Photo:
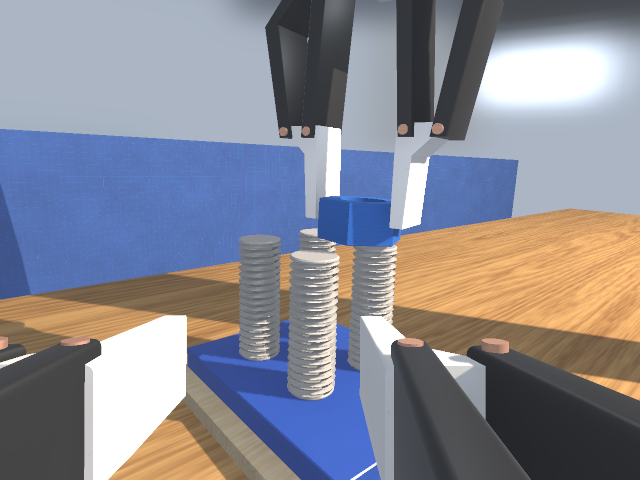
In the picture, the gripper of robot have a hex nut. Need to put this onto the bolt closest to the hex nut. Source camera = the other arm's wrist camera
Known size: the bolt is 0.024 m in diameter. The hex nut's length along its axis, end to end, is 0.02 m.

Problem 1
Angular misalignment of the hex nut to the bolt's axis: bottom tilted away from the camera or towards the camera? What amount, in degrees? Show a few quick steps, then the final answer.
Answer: If it were straight, the hex nut would be seen about 79° from end-on
It's seen about 80° from end-on
Its tail end leans 80 - 79 = 1° away from the camera, so its bottom points towards the camera
Answer: Towards, 1°
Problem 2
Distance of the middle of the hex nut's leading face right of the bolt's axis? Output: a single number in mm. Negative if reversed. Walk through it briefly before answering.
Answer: Bottom at (359, 238), bolt at (375, 245)
Gap along the axis ≈ 3.9 mm
Pushed straight on, it lands at (359, 246)
Its miss has a component of 16.2 px left
Scale that way ≈ 1.91 px/mm
Offset = 16.2 / 1.91 = 8.5 mm
Answer: -8.5
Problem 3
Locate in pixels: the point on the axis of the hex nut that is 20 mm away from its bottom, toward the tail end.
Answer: (362, 200)
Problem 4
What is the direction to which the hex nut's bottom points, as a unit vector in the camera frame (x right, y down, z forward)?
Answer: [-0.06, 0.98, 0.18]
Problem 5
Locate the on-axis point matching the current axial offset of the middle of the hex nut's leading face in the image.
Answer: (375, 237)
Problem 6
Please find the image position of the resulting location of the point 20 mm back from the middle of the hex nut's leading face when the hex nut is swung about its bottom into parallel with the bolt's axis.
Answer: (361, 200)
